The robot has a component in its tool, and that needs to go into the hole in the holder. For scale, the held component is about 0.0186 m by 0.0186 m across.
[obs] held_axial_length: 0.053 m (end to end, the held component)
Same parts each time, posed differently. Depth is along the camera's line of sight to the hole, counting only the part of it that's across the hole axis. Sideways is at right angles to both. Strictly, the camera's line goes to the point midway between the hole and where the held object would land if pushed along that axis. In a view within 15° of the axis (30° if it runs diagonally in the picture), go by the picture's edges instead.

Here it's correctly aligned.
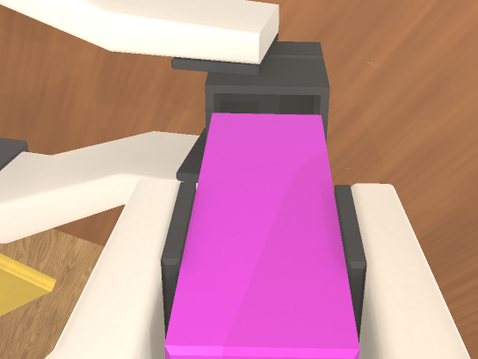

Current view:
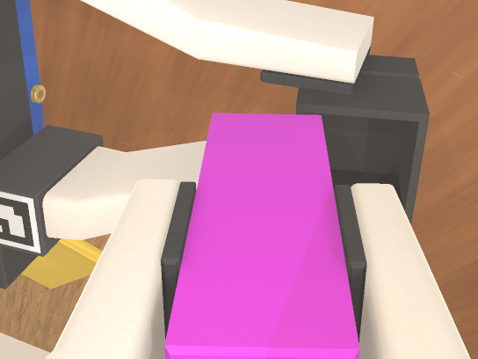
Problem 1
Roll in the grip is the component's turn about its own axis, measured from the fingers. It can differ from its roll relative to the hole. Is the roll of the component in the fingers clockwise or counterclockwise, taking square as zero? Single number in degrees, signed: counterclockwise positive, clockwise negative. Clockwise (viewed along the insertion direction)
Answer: 0.0

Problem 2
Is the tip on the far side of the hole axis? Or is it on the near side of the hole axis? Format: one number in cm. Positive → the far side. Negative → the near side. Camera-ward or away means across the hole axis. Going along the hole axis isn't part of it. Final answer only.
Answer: 0.0

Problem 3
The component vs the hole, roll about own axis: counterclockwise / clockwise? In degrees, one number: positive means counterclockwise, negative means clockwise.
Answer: 1.3
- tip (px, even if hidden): [265, 160]

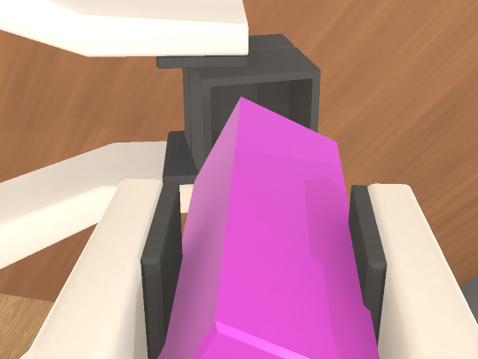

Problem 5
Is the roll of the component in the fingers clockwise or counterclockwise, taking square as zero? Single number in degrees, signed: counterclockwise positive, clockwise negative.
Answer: -26.4

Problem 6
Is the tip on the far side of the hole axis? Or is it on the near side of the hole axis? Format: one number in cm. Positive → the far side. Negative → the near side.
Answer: 0.0

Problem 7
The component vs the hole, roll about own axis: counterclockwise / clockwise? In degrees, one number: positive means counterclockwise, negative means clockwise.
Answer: -26.4
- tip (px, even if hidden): [264, 160]
